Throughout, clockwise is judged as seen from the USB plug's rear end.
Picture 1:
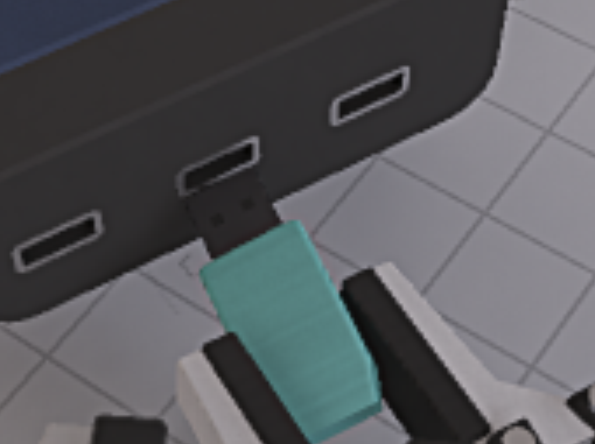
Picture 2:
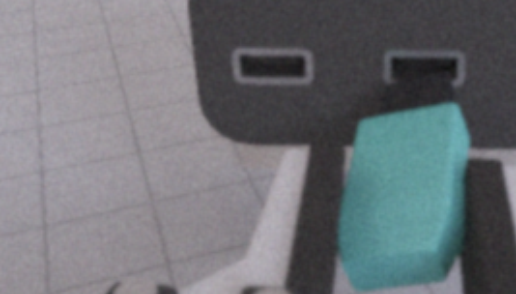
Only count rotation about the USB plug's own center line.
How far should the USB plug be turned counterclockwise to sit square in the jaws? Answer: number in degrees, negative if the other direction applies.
-23
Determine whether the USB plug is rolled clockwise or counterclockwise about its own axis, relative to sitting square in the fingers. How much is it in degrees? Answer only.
counterclockwise, 23°
